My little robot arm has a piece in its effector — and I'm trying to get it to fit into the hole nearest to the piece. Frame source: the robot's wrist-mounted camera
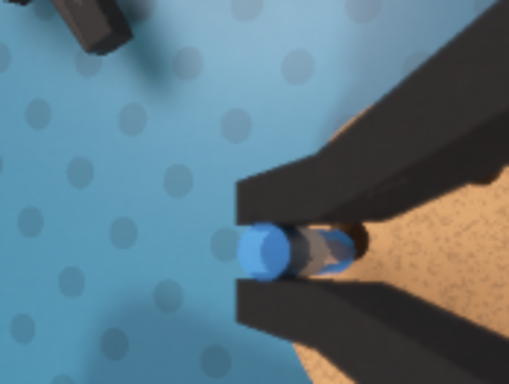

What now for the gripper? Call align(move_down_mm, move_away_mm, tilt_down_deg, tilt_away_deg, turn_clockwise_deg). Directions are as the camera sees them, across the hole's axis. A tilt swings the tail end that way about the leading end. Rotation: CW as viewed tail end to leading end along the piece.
align(-2.5, -0.1, 1, 0, 0)
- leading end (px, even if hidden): [334, 252]
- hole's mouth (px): [347, 240]
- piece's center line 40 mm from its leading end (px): [270, 252]
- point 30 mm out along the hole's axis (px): [308, 241]
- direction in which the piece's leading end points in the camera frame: [0.35, 0.00, 0.94]
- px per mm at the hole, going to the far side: 4.0
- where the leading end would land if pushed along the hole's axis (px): [347, 250]
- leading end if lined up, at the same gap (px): [334, 240]
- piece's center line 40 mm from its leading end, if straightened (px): [271, 257]
